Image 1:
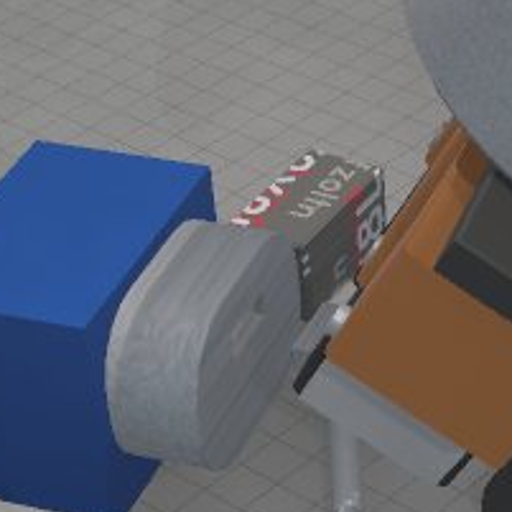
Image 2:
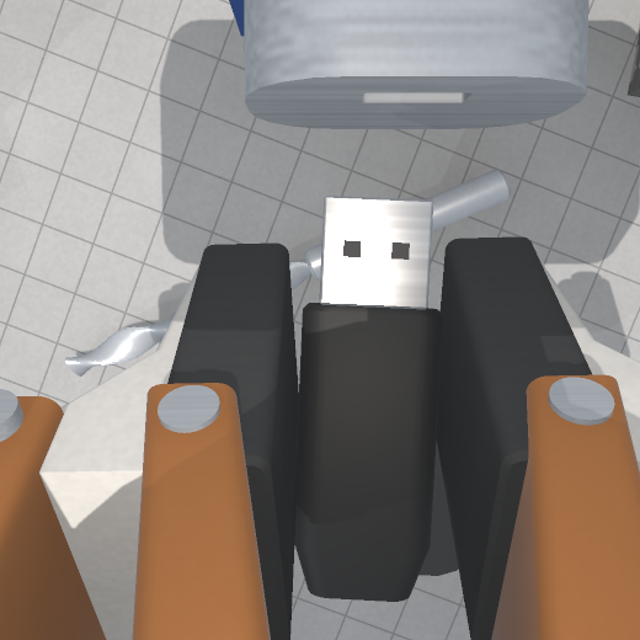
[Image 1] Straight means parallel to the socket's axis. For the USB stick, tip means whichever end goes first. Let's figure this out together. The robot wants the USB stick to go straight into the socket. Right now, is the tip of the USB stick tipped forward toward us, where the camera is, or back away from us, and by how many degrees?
Back away from us, 3 degrees.

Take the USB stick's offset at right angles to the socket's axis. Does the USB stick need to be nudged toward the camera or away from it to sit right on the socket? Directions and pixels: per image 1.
Away from it

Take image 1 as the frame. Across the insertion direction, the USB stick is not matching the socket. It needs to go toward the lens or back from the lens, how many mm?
Back from the lens, 6 mm.

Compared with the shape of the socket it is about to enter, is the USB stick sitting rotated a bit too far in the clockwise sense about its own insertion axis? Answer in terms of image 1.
No
